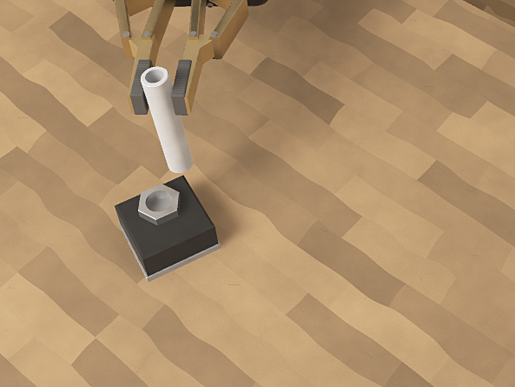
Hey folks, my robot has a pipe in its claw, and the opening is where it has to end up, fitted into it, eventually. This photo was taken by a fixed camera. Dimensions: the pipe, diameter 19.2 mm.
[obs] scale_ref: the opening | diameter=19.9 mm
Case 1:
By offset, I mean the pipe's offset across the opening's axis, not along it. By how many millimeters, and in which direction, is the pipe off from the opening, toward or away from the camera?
17.7 mm away from the camera

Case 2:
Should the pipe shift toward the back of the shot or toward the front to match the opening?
Toward the front

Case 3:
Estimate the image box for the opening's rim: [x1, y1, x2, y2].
[145, 190, 171, 211]

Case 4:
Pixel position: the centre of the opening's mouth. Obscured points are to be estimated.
(158,201)

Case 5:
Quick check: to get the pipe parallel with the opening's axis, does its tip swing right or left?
Left

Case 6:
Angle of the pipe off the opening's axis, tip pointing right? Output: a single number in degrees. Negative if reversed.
3

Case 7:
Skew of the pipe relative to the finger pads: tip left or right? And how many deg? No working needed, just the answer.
3° right

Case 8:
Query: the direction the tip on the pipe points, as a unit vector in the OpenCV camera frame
[0.16, 0.65, 0.74]

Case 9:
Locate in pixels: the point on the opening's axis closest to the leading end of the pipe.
(155,188)

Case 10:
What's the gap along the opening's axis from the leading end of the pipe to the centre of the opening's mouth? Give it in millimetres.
15.2 mm

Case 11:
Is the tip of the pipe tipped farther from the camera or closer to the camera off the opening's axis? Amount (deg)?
1° closer

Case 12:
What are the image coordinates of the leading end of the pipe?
(180,163)

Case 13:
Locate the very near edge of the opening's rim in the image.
(161,211)

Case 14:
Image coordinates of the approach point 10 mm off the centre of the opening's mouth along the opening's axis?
(156,192)

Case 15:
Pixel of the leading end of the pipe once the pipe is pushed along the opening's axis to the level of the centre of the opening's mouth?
(183,175)
